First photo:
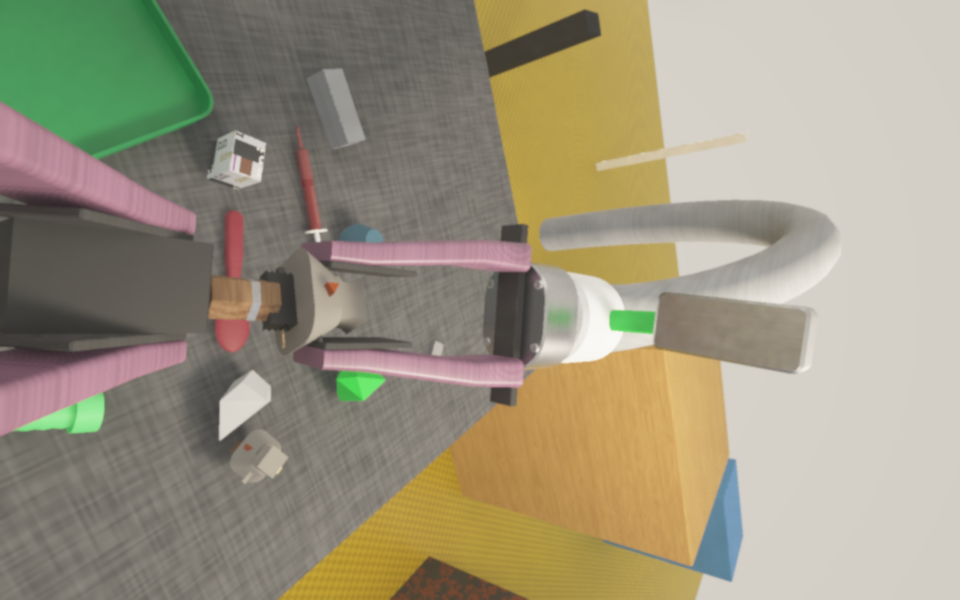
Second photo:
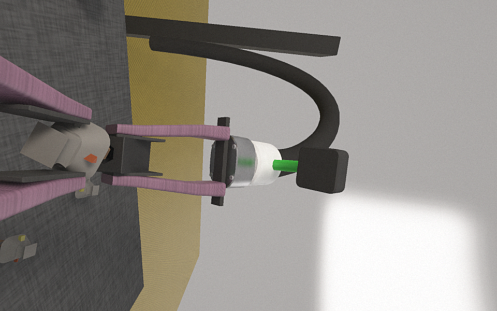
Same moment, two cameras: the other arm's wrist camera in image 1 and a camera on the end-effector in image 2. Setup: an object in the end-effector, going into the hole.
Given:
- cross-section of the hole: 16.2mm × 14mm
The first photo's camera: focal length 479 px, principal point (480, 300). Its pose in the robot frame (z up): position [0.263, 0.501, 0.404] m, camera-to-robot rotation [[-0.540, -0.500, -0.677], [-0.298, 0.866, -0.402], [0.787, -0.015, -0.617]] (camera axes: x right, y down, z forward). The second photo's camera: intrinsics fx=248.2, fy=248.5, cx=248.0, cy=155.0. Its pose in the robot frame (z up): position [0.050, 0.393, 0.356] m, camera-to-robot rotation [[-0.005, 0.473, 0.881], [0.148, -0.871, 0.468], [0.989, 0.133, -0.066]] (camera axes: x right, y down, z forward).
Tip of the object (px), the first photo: (206, 296)
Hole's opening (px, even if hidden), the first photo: (191, 288)
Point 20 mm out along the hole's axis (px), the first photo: (253, 292)
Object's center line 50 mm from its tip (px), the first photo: (346, 305)
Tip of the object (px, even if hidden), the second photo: (99, 150)
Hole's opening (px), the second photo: (103, 153)
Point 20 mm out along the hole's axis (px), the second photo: (84, 152)
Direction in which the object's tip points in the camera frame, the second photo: [-0.08, 0.03, 1.00]
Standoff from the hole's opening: 0.5 cm
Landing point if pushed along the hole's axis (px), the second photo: (103, 150)
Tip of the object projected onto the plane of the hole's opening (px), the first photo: (190, 295)
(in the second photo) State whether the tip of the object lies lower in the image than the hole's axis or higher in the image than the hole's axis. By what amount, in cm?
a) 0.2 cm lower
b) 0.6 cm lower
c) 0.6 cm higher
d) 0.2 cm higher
d
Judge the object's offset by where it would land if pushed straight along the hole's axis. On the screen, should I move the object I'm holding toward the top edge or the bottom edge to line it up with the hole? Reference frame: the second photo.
bottom
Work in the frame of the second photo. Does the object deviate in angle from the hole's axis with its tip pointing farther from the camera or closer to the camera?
Farther
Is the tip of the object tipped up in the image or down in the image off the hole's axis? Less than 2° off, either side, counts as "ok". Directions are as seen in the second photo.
ok
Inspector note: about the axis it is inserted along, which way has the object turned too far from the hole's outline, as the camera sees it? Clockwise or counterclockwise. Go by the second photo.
clockwise
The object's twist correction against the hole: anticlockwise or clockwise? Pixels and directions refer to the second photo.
The twist correction is anticlockwise.
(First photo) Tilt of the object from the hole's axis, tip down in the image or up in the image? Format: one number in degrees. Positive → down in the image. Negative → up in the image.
-1
